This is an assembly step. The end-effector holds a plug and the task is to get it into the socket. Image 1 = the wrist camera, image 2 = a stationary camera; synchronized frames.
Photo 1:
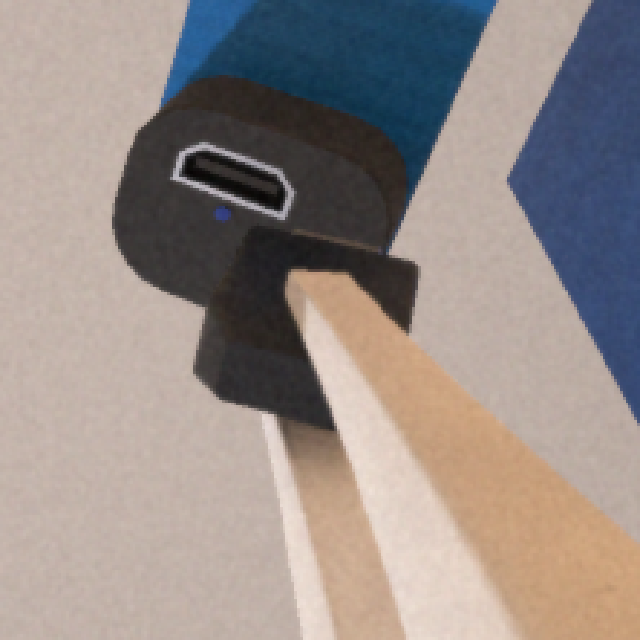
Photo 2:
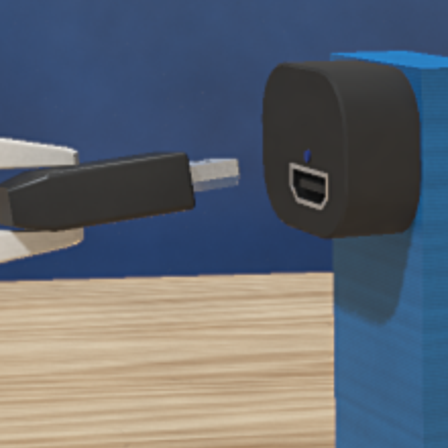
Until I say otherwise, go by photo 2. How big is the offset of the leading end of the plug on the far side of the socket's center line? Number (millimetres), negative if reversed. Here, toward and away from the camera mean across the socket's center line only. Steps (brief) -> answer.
Photo 2: leading end at [227, 171], socket at [309, 187]
Photo 1: leading end at [333, 254], socket at [234, 177]
Let g be the gap along the axis, d the offset away from photo 2's camera, and s the offset downward in photo 2
s ≈ -3.5 mm
In photo 2 it looks 13.7 mm out along the axis: 0.92 g + 0.39 d = 13.7
In photo 1 it looks 15.3 mm across the axis (right is positive): 0.9 d - 0.44 s = 15.3
Solving: g = 8.4 mm, d = 15.3 mm
=> 15.3
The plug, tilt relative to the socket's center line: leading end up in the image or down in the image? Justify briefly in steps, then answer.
Leading end at [227, 171]
30 mm back along its center line: [55, 198]
If it were straight, that would be at [55, 182]
The difference has a component of 16.0 px down in the image
At about 6.05 px/mm, that's 16.0 / 6.05 = 2.6 mm
Its back end leans asin(2.6 / 30) = 5° that way, so its leading end points up in the image
=> Up
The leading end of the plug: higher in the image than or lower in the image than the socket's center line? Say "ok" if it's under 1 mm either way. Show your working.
Leading end at [227, 171], socket at [309, 187]
Gap along the axis ≈ 8.5 mm
Pushed straight in, it lands at [273, 168]
Its miss has a component of 20.4 px up in the image
Scale that way ≈ 5.84 px/mm
Offset = 20.4 / 5.84 = 3.5 mm
=> Higher
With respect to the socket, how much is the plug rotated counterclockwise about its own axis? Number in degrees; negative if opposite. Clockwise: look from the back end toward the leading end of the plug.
7
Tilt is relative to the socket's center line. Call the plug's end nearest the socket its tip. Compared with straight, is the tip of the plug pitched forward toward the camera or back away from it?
The tip is pitched forward toward the camera.
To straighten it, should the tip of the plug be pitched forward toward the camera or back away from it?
The tip should be pitched back away from the camera.
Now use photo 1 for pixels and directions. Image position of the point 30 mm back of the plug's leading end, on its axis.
[299, 351]
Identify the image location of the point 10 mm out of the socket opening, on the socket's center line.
[213, 205]
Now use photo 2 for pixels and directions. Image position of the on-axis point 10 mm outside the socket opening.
[253, 190]
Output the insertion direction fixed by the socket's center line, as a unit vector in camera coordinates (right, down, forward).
[0.87, -0.09, 0.48]
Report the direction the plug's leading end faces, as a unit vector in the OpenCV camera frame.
[0.89, -0.17, 0.42]
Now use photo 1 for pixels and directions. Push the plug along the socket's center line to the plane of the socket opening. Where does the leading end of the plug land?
[347, 228]
